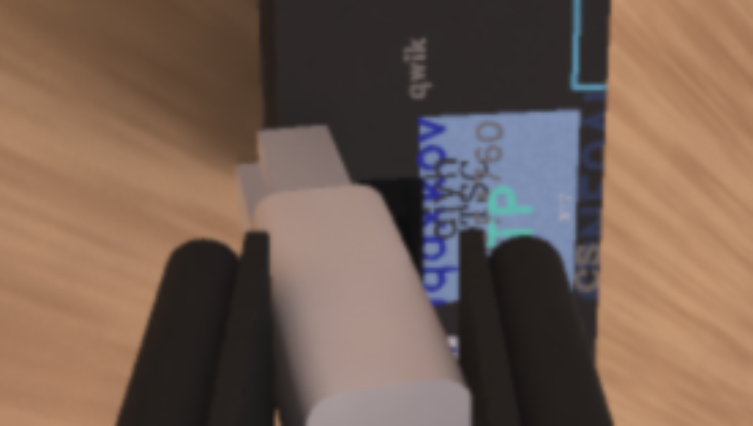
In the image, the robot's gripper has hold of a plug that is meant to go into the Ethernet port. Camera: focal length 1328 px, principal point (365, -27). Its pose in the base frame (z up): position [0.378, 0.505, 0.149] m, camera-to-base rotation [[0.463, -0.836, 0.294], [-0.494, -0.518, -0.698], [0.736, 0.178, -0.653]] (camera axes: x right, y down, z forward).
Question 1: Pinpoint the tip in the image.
(293, 182)
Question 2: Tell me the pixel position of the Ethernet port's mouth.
(391, 232)
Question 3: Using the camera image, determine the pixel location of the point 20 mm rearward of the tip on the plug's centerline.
(328, 287)
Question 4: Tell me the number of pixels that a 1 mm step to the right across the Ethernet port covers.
9.9
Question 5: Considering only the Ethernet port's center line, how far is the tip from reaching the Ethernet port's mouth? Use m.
0.0027 m
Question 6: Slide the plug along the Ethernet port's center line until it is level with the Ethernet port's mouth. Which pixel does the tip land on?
(291, 170)
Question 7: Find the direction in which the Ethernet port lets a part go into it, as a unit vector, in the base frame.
[0.46, -0.48, -0.75]
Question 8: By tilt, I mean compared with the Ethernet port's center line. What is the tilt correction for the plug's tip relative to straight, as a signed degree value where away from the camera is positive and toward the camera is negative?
+2.3°
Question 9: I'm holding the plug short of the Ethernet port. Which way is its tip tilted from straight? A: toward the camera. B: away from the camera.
A
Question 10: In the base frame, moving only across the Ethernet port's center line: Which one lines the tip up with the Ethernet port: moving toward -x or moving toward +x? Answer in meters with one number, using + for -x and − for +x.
0.0002
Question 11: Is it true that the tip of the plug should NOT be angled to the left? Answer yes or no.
yes
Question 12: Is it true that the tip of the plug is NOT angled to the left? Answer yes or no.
no
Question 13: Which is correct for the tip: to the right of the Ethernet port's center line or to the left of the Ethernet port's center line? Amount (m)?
0.0086 m left
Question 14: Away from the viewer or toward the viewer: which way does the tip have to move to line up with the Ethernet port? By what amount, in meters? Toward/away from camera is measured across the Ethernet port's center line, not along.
0.0087 m away
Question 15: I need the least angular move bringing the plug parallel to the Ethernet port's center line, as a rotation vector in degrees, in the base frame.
[-5, -3, -1]
